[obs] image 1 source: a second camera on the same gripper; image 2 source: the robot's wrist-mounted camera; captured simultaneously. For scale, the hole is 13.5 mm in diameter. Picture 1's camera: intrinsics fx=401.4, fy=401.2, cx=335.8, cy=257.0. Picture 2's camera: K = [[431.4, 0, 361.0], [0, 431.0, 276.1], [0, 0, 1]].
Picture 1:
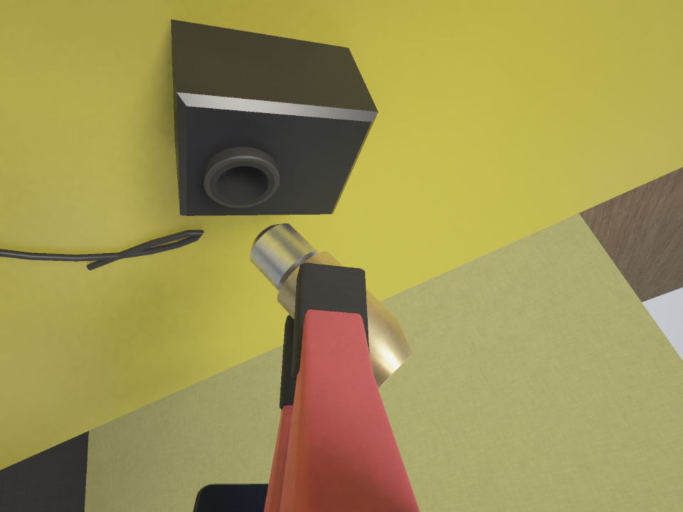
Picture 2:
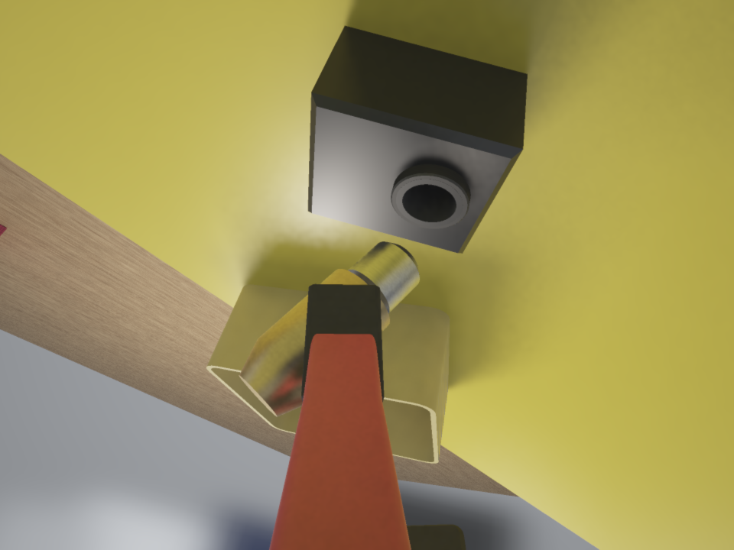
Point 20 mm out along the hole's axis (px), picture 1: (254, 247)
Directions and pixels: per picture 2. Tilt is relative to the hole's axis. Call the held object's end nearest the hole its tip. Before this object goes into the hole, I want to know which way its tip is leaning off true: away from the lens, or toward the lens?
Toward the lens
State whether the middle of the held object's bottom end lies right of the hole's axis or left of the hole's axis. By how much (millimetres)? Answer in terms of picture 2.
Left, 3.3 mm
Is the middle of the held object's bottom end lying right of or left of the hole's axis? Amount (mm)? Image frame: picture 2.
Left, 3.3 mm
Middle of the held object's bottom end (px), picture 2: (402, 259)
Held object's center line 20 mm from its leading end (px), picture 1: (322, 295)
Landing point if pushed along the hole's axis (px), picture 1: (255, 183)
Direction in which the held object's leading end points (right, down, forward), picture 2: [0.68, -0.62, 0.39]
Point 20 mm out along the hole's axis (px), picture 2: (415, 268)
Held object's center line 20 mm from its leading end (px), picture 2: (341, 316)
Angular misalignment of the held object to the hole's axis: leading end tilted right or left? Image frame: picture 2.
Right
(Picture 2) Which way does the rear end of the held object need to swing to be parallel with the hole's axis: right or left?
Right
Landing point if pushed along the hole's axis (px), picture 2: (415, 202)
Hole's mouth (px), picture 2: (428, 204)
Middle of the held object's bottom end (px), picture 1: (266, 238)
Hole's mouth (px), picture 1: (243, 184)
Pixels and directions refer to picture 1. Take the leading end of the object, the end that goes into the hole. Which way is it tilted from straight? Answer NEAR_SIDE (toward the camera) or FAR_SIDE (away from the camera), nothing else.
NEAR_SIDE
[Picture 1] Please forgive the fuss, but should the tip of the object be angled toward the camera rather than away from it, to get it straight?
No
